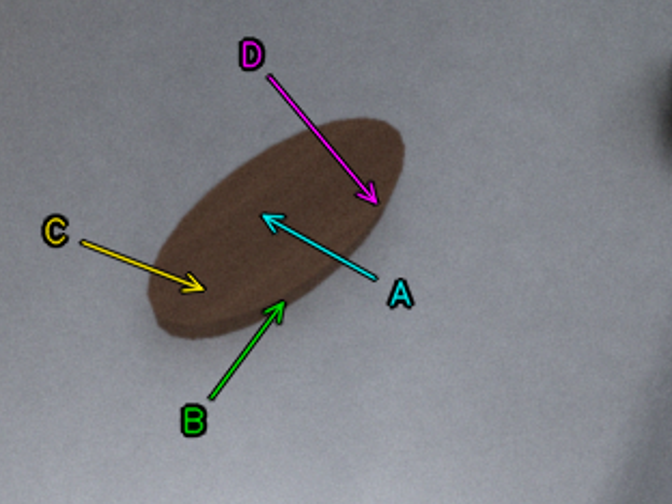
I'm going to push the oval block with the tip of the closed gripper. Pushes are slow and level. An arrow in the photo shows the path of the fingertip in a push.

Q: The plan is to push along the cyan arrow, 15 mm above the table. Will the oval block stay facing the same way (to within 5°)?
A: No.
